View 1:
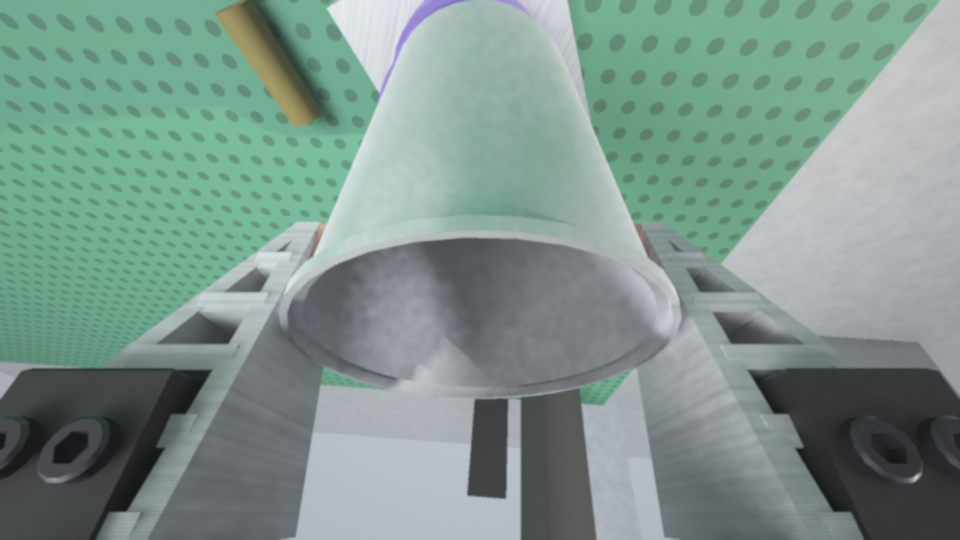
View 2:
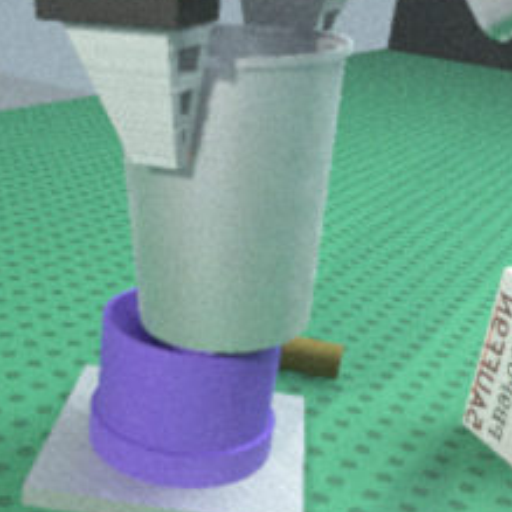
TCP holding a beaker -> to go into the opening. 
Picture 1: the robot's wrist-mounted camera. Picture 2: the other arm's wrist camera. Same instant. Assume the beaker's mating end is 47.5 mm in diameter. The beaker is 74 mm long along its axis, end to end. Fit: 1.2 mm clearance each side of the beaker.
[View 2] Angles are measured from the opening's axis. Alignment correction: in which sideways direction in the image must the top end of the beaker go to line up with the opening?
Right

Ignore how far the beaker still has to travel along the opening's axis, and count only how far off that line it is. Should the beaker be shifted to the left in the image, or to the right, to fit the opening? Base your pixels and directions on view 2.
It should be shifted to the left.

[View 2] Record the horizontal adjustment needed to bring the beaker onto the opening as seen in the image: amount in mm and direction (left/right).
8.8 mm left

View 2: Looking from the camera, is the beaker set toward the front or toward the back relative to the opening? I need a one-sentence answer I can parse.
It is set toward the front.

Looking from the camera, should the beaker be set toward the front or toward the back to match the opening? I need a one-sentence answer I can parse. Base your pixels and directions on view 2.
It should be set toward the back.

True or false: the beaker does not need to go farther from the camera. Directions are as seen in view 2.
False
